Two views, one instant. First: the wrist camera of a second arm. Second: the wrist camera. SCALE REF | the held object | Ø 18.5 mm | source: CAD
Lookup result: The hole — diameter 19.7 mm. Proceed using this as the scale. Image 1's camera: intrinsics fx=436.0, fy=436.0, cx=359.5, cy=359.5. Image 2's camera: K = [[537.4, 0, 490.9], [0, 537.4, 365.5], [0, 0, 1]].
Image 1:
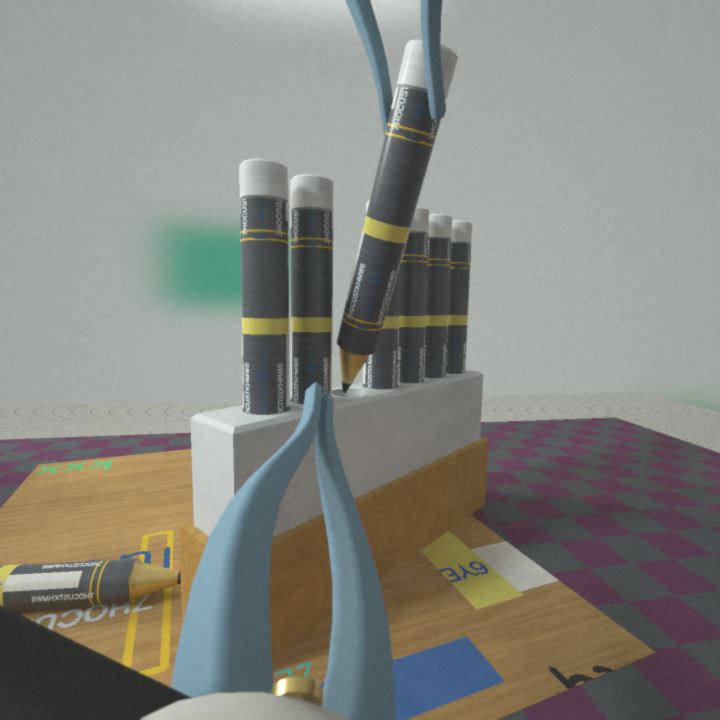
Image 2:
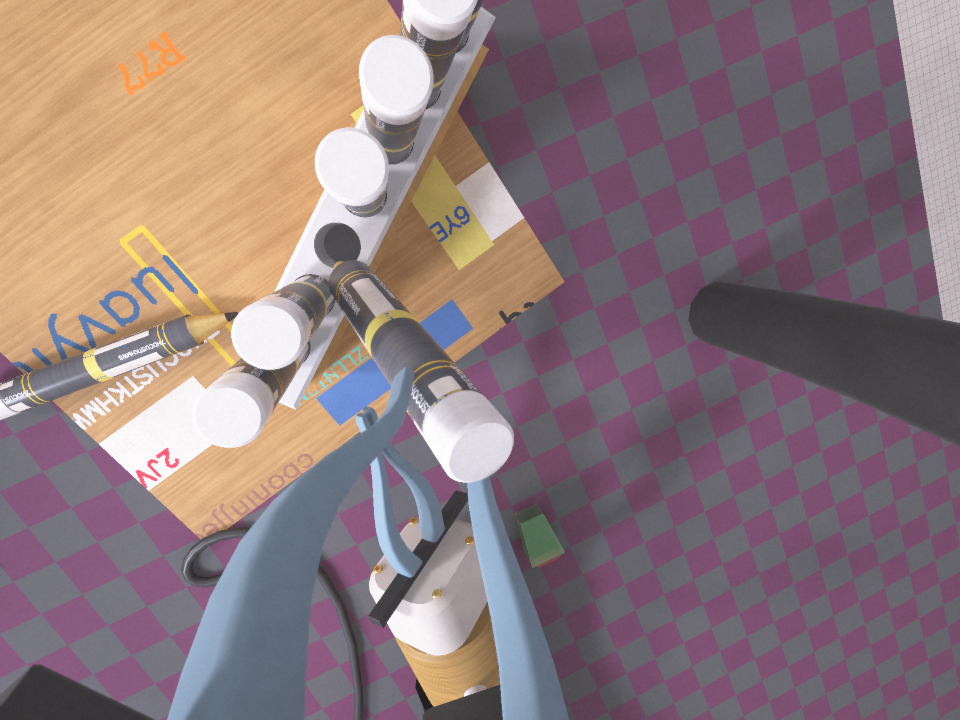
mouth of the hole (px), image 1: (348, 392)
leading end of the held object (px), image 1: (344, 391)
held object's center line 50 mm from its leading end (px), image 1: (369, 295)
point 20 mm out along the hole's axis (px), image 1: (349, 352)
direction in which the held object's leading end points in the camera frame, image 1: [-0.23, 0.87, 0.44]
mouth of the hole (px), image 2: (337, 245)
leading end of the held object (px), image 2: (337, 262)
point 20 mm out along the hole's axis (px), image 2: (333, 246)
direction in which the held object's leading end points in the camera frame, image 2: [-0.46, -0.46, 0.76]
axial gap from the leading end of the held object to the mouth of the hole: 0.002 m
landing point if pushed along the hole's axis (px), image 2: (337, 262)
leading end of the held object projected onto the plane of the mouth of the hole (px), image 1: (344, 395)
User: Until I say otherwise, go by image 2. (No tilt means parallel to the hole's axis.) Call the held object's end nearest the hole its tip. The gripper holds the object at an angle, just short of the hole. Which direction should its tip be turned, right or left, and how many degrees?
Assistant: Right, 16 degrees
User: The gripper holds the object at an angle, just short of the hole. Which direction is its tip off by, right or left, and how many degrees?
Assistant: Left, 16 degrees
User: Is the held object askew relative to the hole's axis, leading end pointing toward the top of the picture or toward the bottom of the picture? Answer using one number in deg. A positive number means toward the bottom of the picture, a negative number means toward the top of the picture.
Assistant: -15
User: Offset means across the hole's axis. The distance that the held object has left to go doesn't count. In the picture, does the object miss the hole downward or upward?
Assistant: It misses downward in the picture.
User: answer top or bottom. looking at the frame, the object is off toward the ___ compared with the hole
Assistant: bottom
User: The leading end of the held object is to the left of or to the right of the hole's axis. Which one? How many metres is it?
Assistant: left, 0.001 m
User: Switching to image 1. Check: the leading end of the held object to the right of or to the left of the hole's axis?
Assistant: left
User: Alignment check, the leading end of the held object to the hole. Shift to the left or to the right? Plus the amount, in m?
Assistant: right, 0.002 m
